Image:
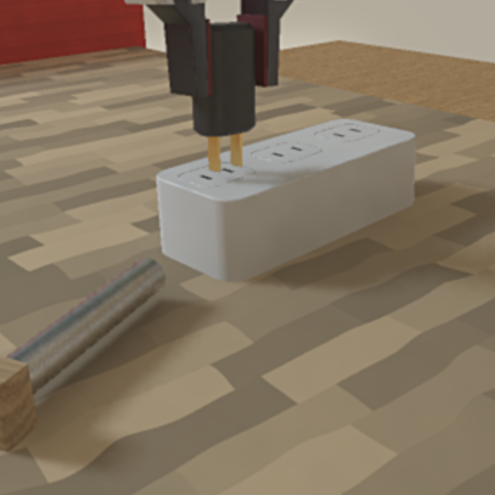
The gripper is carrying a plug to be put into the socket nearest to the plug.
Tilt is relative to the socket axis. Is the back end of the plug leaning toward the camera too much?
No
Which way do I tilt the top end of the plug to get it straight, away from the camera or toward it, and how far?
Toward the camera, 3.9 degrees
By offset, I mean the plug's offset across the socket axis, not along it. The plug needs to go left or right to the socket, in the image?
Left
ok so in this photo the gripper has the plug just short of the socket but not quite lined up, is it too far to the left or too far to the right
too far to the right
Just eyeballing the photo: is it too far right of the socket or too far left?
It's too far right.
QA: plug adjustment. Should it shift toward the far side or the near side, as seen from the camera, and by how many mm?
Far side, 4.3 mm
